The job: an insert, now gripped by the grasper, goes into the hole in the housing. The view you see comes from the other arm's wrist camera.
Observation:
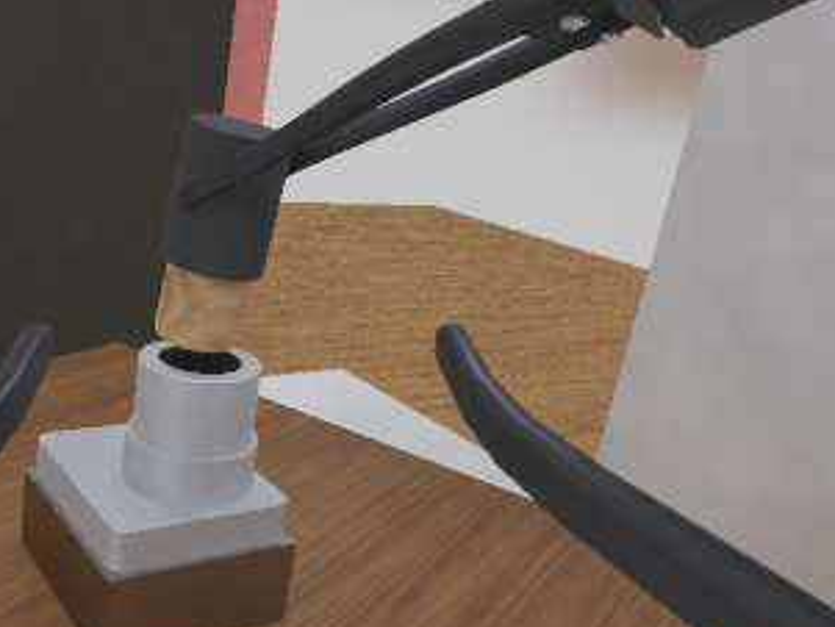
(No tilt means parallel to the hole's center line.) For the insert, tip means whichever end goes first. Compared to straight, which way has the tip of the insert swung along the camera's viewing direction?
Away from the camera
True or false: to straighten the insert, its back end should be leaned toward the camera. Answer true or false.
false
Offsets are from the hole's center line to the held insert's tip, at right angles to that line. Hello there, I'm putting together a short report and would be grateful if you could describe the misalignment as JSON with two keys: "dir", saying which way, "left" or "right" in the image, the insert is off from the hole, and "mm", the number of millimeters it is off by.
{"dir": "left", "mm": 2.5}
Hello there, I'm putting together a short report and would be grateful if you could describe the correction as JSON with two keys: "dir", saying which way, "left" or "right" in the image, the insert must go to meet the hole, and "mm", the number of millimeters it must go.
{"dir": "right", "mm": 2.5}
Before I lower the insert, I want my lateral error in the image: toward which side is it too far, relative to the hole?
The left.
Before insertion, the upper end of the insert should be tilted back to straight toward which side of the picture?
Left
